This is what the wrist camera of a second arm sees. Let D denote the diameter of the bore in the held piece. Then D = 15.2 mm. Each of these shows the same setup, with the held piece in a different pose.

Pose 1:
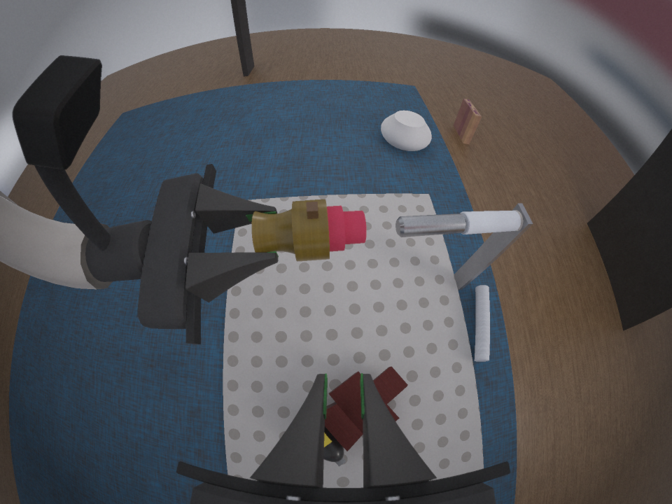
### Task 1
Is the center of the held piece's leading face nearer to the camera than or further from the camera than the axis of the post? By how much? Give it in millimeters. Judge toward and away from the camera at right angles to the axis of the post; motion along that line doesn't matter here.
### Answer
2.7 mm nearer
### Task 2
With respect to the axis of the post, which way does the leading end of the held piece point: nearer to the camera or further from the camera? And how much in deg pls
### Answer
1 degree nearer
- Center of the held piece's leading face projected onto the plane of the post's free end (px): x=399, y=224

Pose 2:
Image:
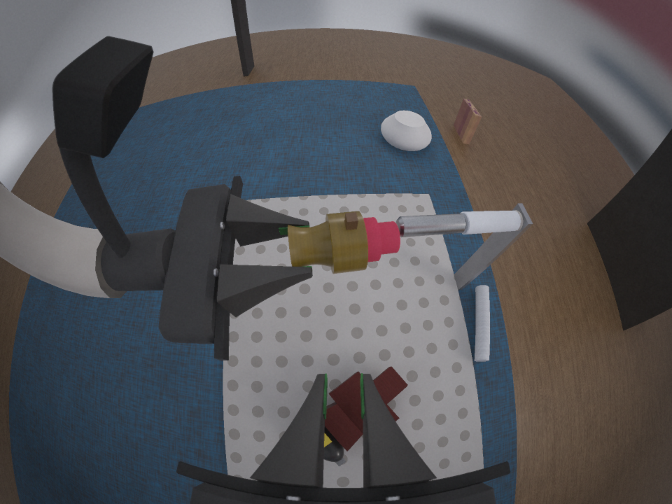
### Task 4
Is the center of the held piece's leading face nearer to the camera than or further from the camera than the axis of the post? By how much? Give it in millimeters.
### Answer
1.6 mm nearer
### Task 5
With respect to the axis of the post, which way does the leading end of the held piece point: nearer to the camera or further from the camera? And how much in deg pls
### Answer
1 degree further
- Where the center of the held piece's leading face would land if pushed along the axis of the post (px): x=399, y=236

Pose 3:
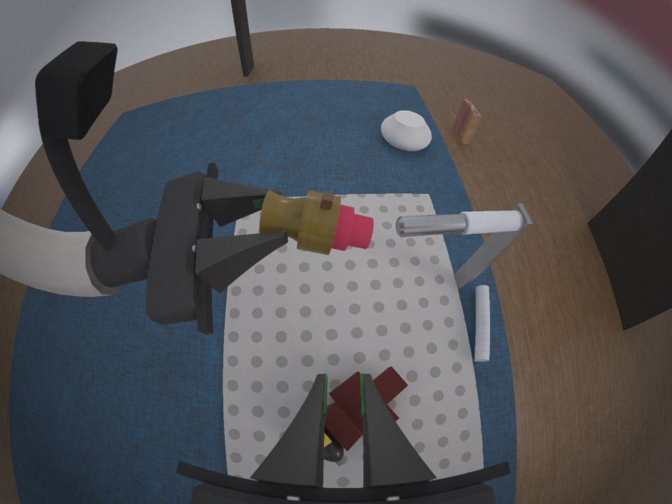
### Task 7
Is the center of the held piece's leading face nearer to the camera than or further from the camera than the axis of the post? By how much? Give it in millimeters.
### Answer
1.0 mm nearer
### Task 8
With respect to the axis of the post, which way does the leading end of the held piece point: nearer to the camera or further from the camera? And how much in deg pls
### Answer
0 degrees
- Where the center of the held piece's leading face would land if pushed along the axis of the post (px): x=398, y=231

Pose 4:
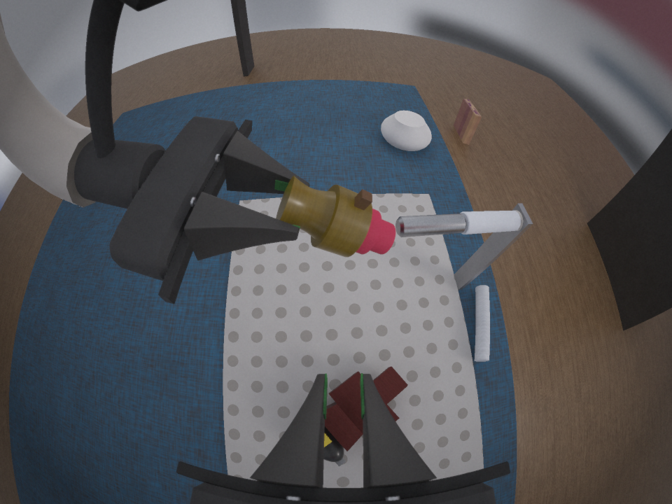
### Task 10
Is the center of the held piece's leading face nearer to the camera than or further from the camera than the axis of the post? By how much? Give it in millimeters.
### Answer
6.3 mm nearer
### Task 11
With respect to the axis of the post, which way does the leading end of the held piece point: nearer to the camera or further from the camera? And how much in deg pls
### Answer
17 degrees further
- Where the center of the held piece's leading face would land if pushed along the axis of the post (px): x=401, y=237

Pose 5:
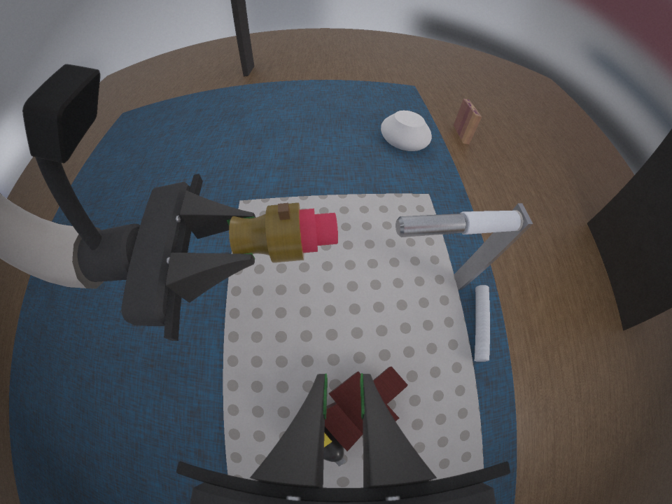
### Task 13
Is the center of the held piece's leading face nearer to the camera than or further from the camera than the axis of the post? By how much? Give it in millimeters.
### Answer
5.2 mm further
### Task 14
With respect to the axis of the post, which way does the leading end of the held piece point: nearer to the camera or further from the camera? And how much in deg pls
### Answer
0 degrees
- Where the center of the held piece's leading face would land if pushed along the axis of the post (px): x=395, y=224
